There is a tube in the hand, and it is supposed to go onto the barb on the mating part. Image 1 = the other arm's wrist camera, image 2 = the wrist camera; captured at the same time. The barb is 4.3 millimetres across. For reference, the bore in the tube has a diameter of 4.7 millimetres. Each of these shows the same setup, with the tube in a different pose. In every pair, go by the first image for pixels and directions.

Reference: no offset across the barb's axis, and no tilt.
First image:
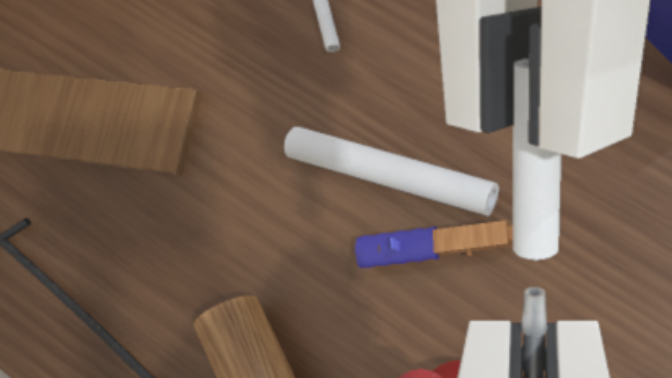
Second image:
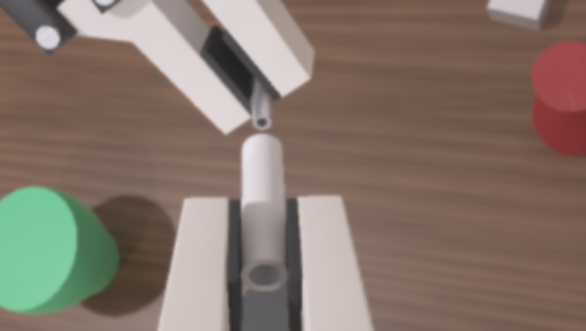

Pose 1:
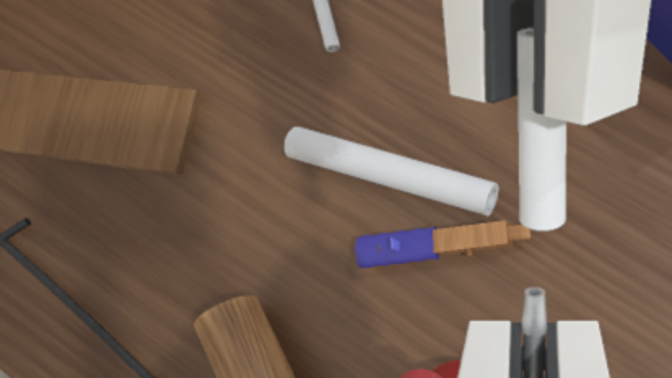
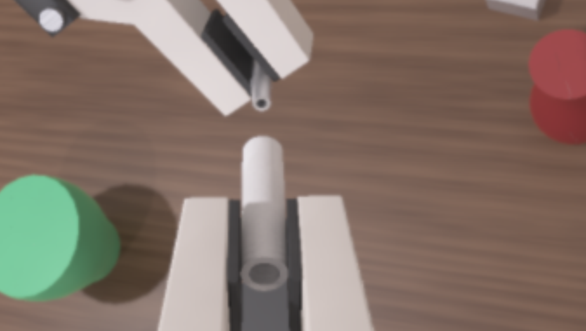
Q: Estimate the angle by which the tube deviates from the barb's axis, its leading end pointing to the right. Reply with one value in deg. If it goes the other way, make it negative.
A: 1
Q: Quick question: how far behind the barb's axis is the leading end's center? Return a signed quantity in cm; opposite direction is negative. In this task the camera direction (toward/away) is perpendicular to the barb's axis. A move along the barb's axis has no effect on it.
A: 0.14

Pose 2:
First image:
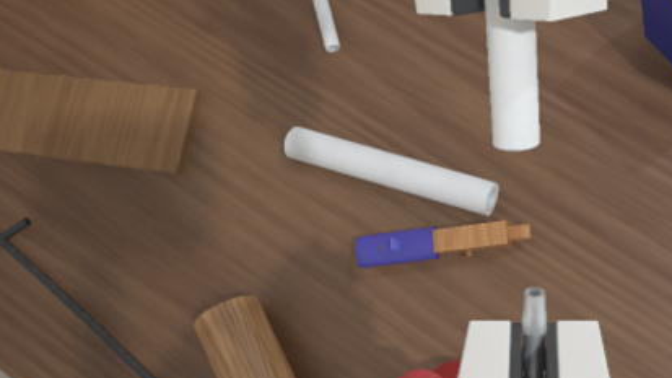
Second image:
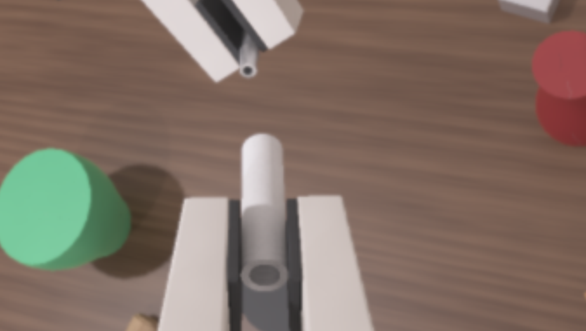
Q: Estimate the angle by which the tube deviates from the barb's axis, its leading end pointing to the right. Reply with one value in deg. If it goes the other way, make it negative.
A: 3
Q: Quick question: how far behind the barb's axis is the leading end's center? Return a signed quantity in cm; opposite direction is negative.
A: 0.28

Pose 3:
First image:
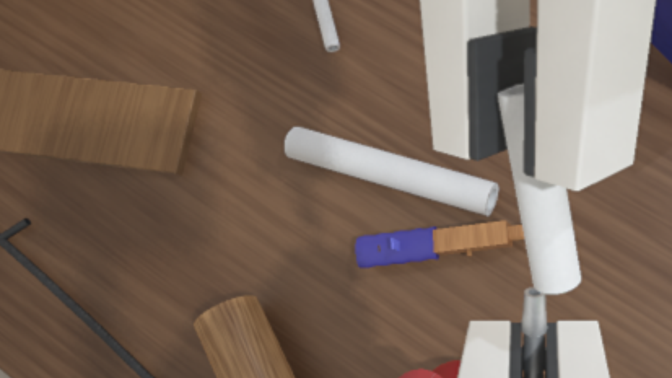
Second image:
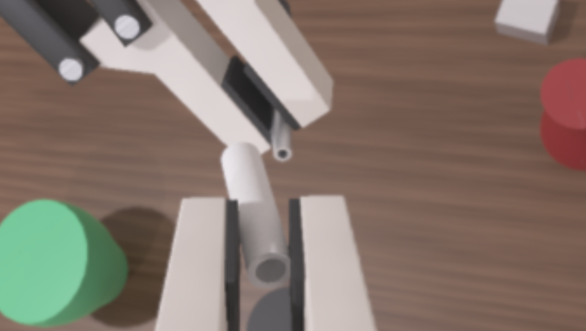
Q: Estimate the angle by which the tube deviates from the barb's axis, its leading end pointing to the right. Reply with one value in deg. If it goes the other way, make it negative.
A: 11
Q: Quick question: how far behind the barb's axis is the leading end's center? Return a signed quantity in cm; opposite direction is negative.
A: -0.83
